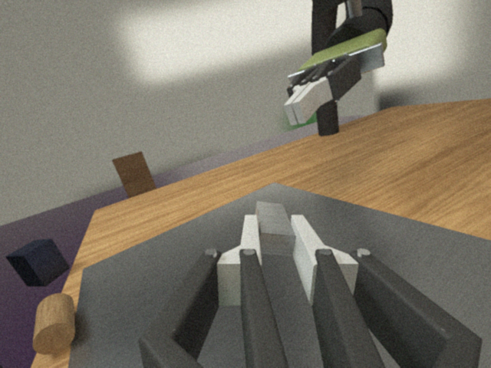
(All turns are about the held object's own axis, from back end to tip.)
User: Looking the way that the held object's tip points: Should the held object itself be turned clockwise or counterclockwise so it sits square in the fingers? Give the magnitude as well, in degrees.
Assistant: Counterclockwise, 6 degrees
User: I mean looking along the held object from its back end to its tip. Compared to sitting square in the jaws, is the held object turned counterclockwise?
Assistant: No
